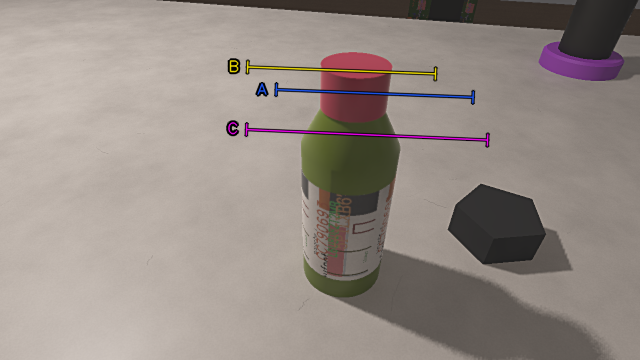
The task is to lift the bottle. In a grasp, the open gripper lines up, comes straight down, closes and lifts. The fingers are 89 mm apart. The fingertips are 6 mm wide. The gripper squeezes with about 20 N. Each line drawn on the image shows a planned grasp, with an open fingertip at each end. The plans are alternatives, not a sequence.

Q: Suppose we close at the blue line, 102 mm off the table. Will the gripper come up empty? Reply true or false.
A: true

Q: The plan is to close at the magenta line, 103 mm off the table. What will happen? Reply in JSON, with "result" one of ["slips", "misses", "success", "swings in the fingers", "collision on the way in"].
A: {"result": "misses"}
